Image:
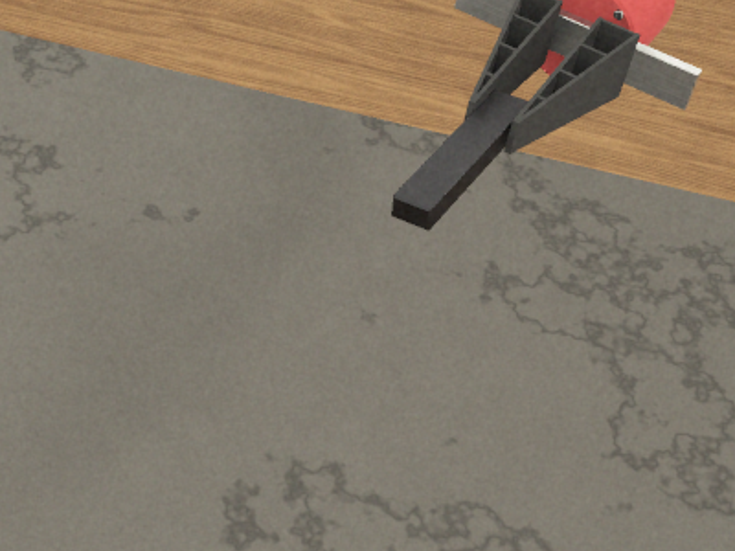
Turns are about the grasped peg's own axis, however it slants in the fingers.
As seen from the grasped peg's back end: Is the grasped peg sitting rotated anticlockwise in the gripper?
No
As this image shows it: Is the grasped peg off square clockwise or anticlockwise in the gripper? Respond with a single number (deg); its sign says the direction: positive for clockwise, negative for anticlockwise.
-6
